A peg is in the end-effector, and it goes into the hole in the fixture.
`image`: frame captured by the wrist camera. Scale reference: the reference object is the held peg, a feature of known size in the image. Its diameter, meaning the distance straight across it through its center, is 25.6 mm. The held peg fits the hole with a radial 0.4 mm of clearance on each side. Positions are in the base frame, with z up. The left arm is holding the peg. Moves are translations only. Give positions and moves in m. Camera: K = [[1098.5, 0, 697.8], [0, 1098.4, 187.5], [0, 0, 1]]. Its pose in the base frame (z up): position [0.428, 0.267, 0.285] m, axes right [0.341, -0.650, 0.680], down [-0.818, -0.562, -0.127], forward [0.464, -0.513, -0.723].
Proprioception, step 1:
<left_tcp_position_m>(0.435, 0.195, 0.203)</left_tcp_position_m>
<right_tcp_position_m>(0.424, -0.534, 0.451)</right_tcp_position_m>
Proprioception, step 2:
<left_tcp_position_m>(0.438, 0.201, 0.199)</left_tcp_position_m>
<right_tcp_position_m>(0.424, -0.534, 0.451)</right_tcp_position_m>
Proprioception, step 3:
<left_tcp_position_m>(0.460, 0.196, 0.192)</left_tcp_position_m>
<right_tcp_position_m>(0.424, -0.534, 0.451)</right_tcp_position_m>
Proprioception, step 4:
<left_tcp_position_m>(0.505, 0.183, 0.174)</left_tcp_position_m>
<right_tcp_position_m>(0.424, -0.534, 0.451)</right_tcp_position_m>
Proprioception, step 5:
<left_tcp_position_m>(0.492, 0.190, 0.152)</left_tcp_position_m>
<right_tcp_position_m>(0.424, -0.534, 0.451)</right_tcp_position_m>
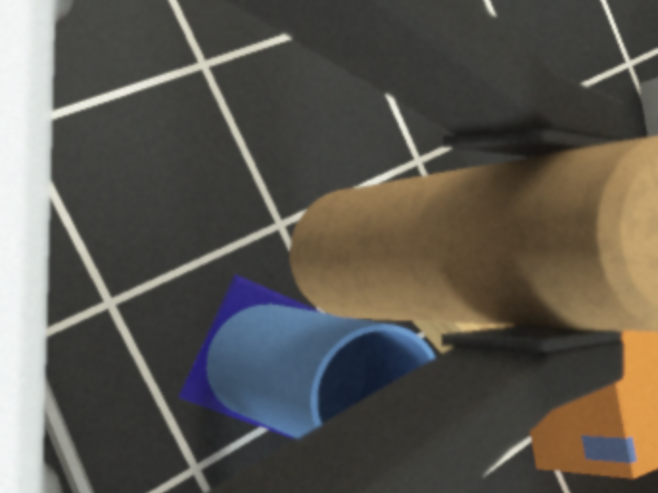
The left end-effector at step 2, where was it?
(0.438, 0.201, 0.199)
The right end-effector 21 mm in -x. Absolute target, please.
(0.403, -0.534, 0.451)
